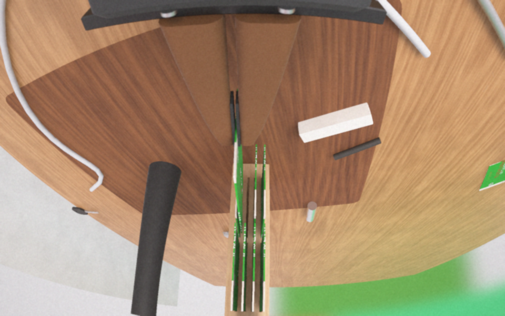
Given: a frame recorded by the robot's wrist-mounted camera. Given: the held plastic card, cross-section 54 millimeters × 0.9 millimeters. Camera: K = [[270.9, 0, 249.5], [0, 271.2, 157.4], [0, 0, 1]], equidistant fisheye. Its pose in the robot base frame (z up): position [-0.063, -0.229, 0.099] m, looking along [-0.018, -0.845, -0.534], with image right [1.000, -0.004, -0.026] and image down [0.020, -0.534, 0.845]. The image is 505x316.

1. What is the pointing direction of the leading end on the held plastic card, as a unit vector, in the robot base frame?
[0.00, -1.00, 0.00]
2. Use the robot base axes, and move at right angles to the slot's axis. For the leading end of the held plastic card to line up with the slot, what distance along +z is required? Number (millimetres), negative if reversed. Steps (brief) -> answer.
Move right ≈ 4.1 mm, along [1.00, 0.00, -0.08]
Move to the far side ≈ 3.7 mm, along [-0.08, 0.00, -1.00]
z: 4.1 × -0.08 + 3.7 × -1.0 = -4.0 mm
So: -4.0
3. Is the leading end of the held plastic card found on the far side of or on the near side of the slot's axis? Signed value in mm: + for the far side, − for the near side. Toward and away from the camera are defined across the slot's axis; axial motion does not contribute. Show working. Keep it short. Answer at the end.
Leading end at (242, 199), slot at (247, 206)
Gap along the axis ≈ 23.7 mm
Pushed straight in, it lands at (242, 210)
Its miss has a component of 4.1 px to the near side
Scale that way ≈ 1.11 px/mm
Offset = 4.1 / 1.11 = 3.7 mm
So: -3.7
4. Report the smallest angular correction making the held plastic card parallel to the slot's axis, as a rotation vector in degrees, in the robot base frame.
[0, 0, 0]
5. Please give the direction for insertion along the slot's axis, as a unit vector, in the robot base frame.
[0.00, -1.00, 0.00]
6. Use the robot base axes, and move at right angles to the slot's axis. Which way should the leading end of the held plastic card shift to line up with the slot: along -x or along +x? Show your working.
Move right ≈ 4.1 mm, along [1.00, 0.00, -0.08]
Move to the far side ≈ 3.7 mm, along [-0.08, 0.00, -1.00]
x: 4.1 × 1.0 + 3.7 × -0.08 = 3.8 mm
So: +x
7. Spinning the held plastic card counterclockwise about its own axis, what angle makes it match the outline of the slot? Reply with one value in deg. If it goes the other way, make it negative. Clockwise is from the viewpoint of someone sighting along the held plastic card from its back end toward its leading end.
-1
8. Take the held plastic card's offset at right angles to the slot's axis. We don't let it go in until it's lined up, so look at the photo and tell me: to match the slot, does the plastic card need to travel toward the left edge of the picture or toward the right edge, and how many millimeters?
Toward the right edge, 4.1 mm
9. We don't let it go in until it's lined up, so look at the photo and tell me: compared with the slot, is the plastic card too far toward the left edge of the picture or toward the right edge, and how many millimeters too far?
Toward the left edge, 4.1 mm
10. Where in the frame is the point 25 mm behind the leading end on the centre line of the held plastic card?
(240, 184)
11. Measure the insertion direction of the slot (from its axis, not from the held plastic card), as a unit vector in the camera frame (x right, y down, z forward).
[0.00, 0.53, 0.85]
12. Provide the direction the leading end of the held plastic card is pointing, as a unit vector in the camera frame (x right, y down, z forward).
[0.01, 0.53, 0.85]
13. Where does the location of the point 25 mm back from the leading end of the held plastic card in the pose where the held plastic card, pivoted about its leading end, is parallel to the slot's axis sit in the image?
(241, 184)
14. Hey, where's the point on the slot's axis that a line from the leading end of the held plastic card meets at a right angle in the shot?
(247, 194)
